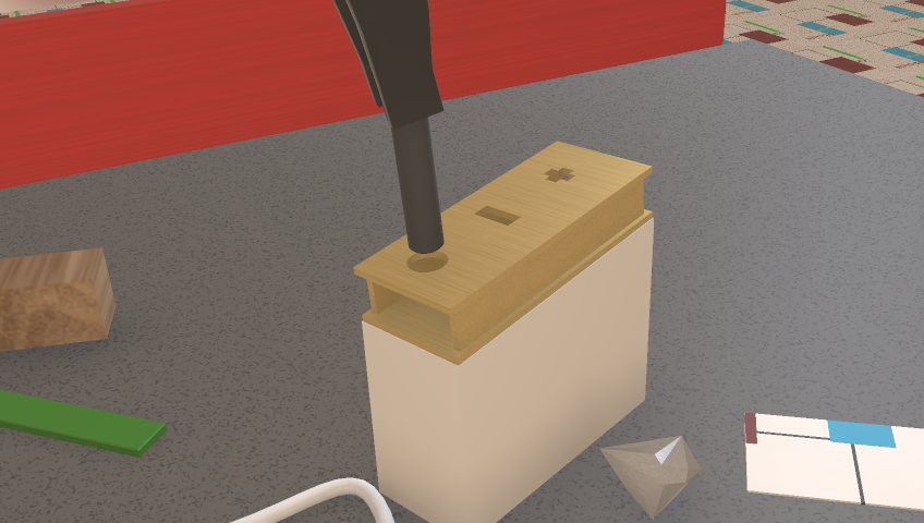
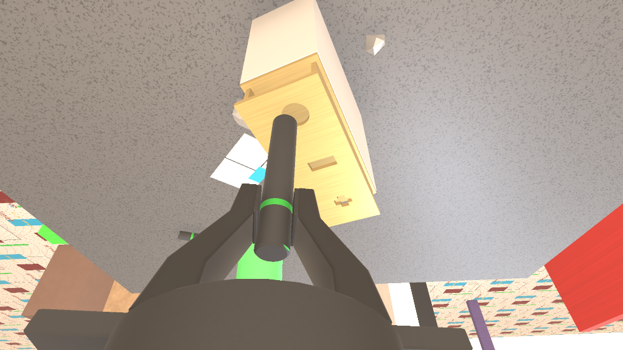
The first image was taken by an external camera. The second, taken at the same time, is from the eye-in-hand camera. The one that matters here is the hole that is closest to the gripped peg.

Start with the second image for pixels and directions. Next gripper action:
Move the gripped peg 5.2 mm right. Then guide it straight in.
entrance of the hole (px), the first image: (427, 261)
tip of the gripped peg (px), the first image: (426, 245)
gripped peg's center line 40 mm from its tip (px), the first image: (412, 143)
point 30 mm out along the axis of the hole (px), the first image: (417, 188)
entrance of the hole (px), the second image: (295, 115)
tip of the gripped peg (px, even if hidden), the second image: (285, 123)
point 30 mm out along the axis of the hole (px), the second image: (293, 150)
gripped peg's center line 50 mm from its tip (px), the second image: (277, 195)
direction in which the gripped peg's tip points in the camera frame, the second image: [0.00, -0.71, 0.70]
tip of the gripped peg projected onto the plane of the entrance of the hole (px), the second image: (286, 113)
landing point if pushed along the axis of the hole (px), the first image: (429, 268)
